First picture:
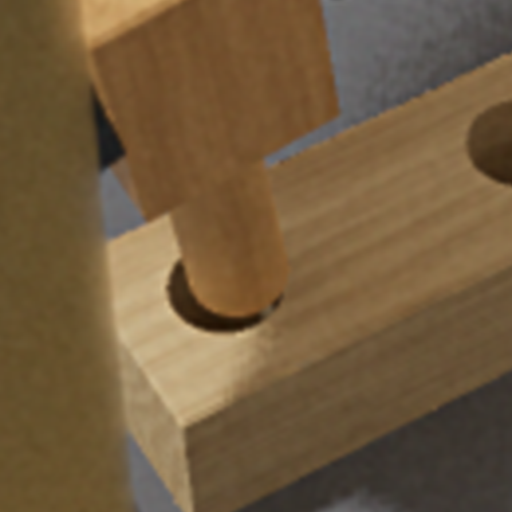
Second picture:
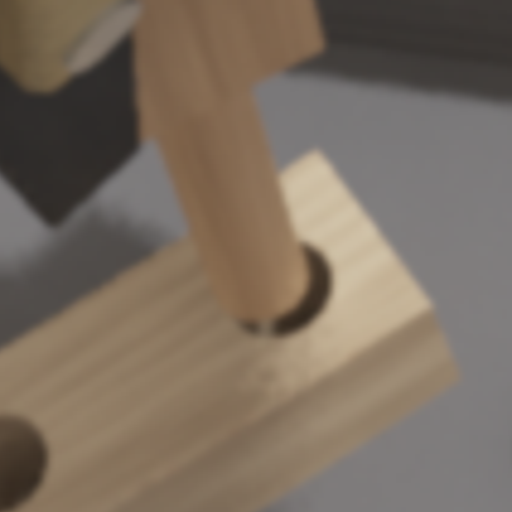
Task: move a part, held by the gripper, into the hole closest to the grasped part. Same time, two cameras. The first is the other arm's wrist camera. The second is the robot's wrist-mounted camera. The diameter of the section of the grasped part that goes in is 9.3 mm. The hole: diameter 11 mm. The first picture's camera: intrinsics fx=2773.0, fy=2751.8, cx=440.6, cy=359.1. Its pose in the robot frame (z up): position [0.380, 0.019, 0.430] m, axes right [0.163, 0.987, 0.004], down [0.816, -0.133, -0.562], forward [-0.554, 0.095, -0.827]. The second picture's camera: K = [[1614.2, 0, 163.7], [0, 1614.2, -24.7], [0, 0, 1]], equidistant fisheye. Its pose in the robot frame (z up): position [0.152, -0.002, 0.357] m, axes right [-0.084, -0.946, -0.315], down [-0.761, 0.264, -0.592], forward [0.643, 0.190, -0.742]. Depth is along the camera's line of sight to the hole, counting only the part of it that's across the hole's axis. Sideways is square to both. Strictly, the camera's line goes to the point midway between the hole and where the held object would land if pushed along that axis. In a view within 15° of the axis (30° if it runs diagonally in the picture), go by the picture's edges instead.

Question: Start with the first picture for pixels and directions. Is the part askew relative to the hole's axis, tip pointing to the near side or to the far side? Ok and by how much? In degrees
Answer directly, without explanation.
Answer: 9° to the far side
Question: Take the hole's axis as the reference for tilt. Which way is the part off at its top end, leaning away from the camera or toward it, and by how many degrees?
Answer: Toward the camera, 9°
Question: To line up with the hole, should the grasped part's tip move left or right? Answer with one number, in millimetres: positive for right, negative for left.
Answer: -1.4
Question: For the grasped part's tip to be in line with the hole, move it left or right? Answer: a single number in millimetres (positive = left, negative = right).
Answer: 1.4
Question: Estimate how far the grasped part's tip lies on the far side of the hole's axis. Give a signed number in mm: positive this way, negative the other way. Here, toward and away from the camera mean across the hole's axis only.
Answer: 0.1
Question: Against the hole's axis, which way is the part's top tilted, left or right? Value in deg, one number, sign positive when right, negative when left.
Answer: -4
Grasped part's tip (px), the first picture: (238, 271)
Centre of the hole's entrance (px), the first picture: (225, 286)
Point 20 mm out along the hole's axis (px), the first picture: (211, 153)
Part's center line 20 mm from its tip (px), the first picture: (210, 168)
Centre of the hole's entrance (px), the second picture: (279, 287)
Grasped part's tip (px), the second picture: (260, 281)
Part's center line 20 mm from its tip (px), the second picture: (214, 147)
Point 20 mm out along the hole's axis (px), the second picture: (220, 187)
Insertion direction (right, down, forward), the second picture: [0.31, 0.59, 0.74]
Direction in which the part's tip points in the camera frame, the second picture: [0.24, 0.73, 0.64]
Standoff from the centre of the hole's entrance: 2.1 mm
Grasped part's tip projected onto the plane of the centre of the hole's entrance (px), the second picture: (266, 291)
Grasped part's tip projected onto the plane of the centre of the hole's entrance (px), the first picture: (239, 284)
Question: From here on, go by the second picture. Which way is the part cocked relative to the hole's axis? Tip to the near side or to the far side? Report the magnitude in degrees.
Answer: 7° to the near side
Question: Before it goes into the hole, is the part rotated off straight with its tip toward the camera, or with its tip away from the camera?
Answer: It's rotated with its tip toward the camera.
